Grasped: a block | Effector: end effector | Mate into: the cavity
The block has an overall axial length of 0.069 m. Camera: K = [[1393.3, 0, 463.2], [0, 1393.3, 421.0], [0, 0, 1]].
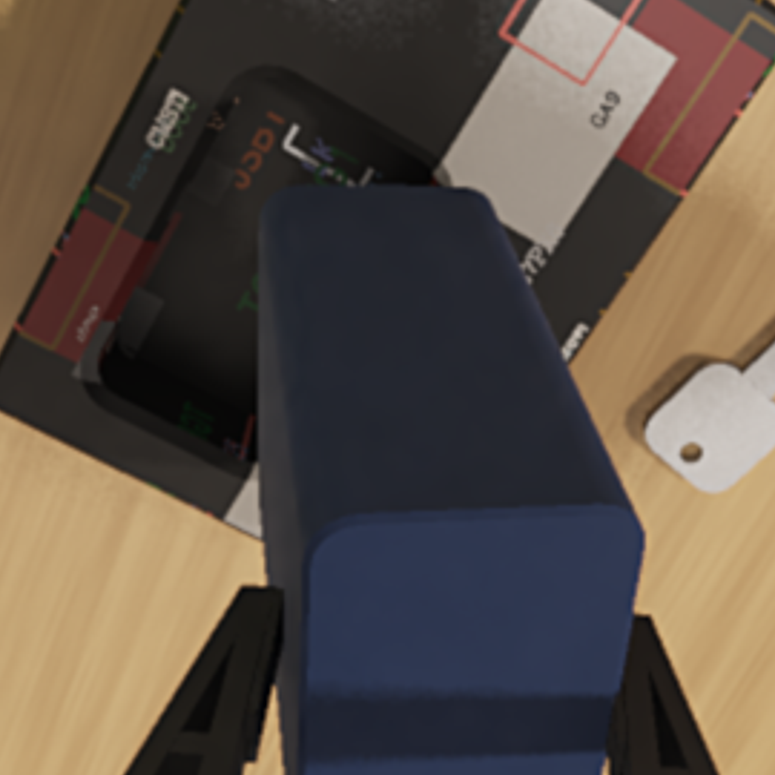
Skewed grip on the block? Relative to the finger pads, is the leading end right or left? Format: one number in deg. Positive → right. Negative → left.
-12
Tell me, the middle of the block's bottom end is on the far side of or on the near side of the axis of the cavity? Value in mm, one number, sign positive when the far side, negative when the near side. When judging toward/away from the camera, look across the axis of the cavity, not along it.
3.2
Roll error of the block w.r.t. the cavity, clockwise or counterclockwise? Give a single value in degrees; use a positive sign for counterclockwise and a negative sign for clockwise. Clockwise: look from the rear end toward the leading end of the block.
28
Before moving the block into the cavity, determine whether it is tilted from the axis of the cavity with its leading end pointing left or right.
left
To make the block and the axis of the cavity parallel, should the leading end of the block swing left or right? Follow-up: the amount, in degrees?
9° right
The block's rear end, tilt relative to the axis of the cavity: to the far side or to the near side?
far side
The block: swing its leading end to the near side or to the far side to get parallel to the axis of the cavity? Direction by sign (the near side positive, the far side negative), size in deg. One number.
-7
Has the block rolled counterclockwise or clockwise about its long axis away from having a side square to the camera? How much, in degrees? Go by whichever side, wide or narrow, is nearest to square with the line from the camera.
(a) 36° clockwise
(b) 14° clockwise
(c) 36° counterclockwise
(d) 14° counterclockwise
b
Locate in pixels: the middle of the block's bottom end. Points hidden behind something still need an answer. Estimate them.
[371, 366]
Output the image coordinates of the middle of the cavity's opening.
[262, 286]
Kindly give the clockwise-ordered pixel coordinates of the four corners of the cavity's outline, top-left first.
[255, 65], [453, 182], [269, 480], [81, 385]
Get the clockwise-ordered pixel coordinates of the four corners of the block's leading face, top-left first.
[264, 187], [492, 189], [460, 516], [262, 524]
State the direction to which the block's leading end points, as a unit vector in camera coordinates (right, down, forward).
[-0.17, -0.54, 0.83]
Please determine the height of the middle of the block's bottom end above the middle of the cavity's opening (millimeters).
14.6
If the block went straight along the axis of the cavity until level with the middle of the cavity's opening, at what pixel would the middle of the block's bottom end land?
[373, 327]
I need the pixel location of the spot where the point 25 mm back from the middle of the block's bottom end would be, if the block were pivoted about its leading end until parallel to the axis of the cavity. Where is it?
[366, 448]
